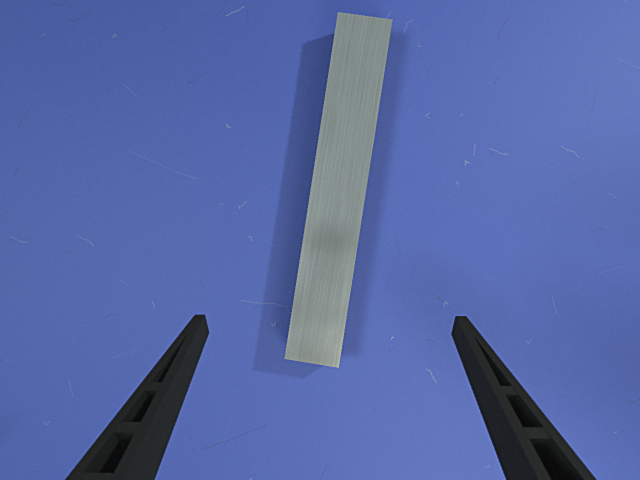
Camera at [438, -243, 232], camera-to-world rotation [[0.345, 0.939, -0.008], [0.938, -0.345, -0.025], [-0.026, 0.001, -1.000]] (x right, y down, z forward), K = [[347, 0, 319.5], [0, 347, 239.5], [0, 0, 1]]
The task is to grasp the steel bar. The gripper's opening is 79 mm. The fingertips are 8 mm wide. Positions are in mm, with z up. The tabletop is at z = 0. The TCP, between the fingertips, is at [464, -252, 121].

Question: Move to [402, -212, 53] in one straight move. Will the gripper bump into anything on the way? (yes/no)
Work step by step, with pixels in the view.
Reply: Path of the gripper's tip: [329, 324] to [361, 153]
Height above the table: 121 mm to 53 mm
Nothing is in the way.
Answer: no

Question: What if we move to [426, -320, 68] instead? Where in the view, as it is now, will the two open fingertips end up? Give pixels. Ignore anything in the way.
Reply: [89, 270] and [251, 271]

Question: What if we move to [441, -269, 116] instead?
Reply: [141, 274] and [374, 274]
